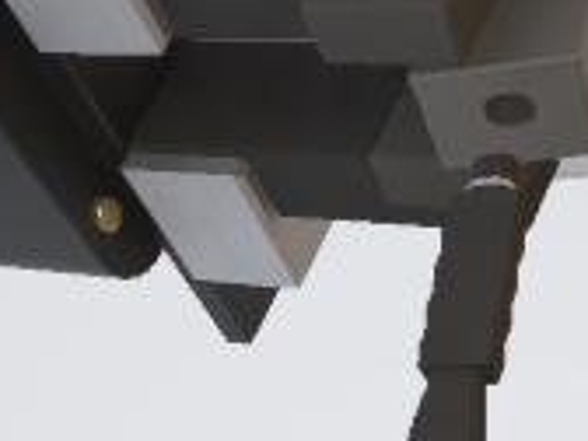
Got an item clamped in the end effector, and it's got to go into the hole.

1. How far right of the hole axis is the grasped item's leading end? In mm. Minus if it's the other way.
-0.1

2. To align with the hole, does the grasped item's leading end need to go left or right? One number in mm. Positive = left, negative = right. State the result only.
-0.1

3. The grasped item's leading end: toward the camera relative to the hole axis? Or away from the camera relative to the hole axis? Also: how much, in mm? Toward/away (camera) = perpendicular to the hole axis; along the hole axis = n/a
0.0 mm

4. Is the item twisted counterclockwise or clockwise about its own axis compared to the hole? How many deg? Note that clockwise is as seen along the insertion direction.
2° counterclockwise

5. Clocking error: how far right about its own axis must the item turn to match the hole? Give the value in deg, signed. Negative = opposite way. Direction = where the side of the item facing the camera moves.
2

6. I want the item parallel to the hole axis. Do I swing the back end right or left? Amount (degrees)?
1° left

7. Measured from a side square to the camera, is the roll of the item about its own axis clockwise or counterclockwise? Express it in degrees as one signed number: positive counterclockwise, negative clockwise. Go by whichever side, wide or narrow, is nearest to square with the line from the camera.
26

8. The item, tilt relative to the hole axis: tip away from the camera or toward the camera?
Toward

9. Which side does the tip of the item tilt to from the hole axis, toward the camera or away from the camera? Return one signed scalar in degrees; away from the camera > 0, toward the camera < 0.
-4
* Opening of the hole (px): [509, 110]
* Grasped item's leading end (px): [497, 166]
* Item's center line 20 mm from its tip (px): [469, 313]
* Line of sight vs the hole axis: 42°
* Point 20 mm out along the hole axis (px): [481, 240]
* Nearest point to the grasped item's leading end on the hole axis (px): [497, 166]
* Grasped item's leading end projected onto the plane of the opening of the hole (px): [509, 109]
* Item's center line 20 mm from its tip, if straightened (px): [467, 304]
